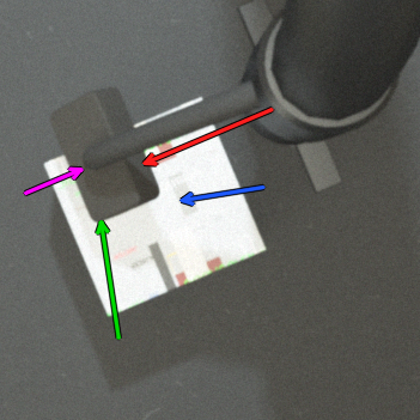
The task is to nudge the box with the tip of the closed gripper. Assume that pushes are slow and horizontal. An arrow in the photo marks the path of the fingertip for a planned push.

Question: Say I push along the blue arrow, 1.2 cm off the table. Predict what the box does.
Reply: It slides along with almost no turn.
